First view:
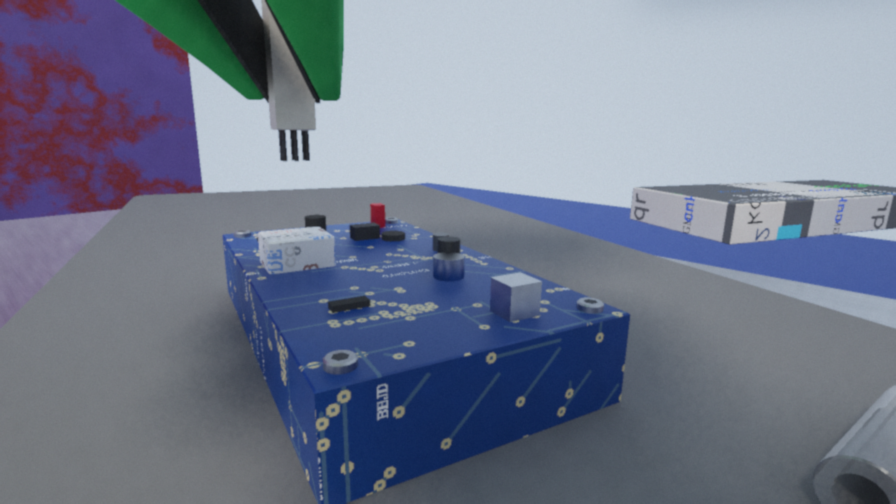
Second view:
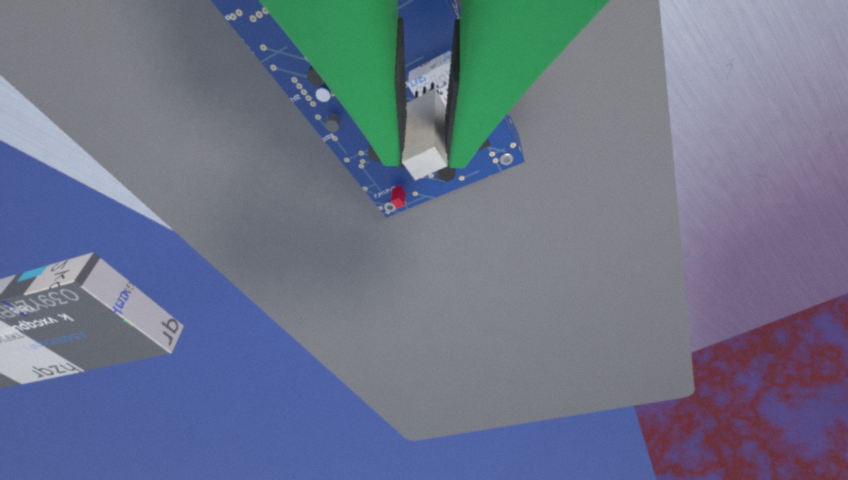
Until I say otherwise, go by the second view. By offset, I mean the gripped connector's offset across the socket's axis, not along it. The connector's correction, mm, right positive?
3.8 mm
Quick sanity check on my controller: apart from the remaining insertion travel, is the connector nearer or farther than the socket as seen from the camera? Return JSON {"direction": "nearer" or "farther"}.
{"direction": "nearer"}
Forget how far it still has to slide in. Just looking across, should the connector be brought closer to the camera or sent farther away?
farther away
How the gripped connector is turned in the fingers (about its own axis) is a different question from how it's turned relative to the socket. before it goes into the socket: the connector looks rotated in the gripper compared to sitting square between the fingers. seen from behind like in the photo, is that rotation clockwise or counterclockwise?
counterclockwise
